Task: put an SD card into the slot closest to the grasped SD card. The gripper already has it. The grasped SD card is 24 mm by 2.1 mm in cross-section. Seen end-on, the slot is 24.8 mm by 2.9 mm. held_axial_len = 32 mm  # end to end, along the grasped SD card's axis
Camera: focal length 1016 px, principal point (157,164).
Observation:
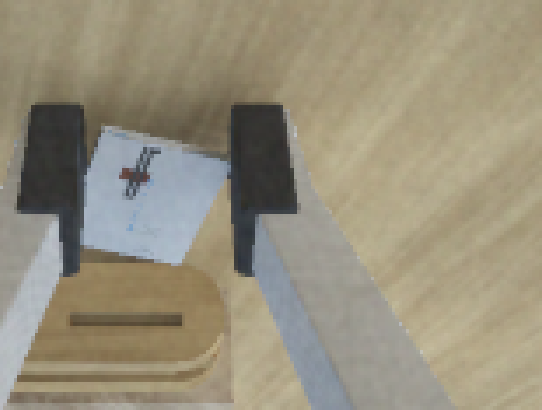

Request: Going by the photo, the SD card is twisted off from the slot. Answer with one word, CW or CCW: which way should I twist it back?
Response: CCW
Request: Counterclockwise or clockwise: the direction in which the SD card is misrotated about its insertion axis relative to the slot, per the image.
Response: clockwise
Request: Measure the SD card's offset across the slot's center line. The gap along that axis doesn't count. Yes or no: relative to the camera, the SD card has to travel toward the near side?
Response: Yes
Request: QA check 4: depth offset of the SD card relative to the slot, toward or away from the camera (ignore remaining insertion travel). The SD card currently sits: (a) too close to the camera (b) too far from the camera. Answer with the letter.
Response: b
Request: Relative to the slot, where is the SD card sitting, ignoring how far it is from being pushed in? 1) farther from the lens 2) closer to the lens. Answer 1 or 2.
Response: 1
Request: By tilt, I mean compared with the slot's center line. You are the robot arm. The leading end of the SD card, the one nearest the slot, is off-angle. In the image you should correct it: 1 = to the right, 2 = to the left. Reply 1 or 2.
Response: 1
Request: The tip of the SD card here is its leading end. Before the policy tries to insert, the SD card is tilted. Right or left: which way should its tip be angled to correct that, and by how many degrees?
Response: Right, 17 degrees
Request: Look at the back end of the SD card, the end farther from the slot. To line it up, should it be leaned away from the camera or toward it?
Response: Toward it
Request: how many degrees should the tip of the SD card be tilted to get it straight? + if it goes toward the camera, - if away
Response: -9°
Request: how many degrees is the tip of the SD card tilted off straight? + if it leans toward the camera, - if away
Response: +9°
